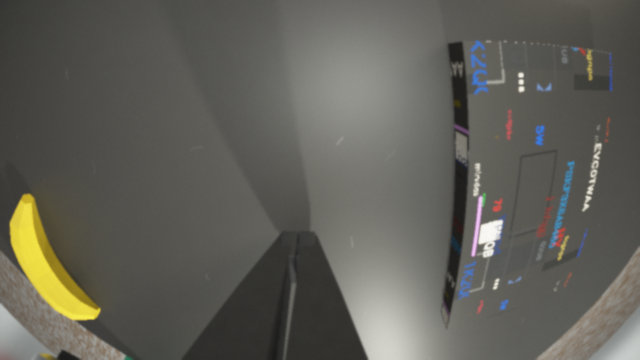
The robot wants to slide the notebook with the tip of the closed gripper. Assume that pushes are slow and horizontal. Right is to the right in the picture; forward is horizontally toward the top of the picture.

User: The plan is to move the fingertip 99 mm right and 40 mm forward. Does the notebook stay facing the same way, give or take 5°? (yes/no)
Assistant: no

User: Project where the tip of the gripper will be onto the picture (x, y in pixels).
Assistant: (524, 159)

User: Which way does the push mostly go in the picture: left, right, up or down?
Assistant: right

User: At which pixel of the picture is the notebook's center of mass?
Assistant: (537, 200)

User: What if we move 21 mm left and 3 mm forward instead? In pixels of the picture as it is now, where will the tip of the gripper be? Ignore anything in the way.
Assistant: (250, 237)
